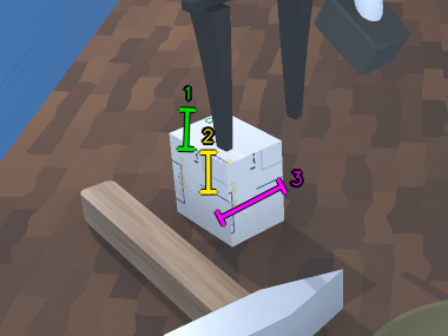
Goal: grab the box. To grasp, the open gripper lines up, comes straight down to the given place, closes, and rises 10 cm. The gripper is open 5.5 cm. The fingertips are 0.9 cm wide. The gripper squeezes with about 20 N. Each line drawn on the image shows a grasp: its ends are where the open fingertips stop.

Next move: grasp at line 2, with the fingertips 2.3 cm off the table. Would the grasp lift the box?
No
